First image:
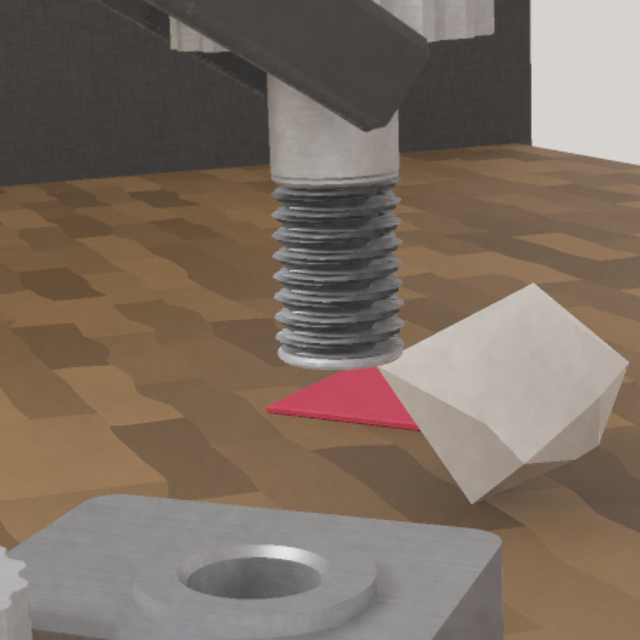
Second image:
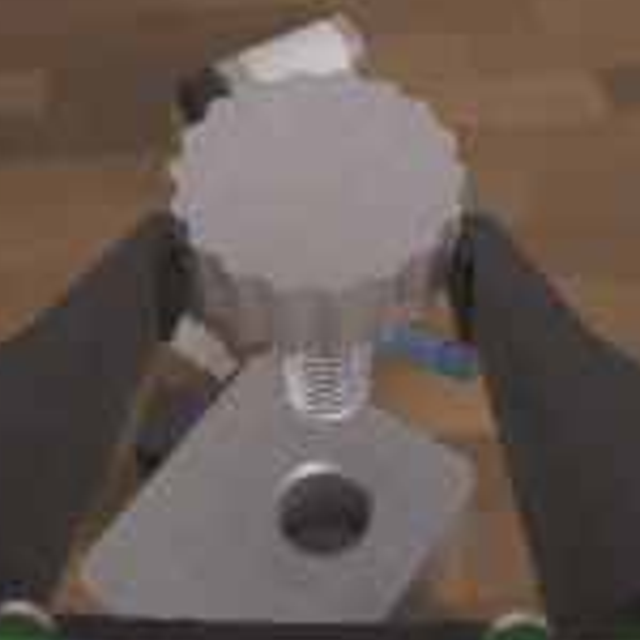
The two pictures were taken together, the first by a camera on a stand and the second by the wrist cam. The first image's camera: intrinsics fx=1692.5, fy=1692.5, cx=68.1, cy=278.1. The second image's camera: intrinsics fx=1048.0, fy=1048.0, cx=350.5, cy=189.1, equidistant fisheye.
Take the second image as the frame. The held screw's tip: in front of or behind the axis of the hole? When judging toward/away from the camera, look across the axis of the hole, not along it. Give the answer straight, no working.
behind
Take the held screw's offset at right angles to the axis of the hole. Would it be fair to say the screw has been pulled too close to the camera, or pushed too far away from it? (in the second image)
pushed
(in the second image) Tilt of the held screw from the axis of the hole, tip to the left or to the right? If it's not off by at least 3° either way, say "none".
none
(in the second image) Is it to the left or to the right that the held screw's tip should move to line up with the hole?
left
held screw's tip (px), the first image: (340, 356)
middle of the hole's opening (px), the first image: (254, 570)
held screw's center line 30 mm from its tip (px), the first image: (334, 164)
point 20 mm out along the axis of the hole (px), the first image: (249, 449)
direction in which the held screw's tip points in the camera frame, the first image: [0.06, 0.98, 0.18]
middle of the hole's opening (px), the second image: (323, 509)
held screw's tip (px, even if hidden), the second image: (324, 382)
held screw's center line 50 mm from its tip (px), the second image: (318, 235)
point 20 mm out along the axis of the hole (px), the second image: (321, 473)
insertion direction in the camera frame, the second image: [0.00, 0.65, 0.76]
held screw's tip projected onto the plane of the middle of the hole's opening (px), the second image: (327, 453)
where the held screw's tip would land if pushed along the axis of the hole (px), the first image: (346, 563)
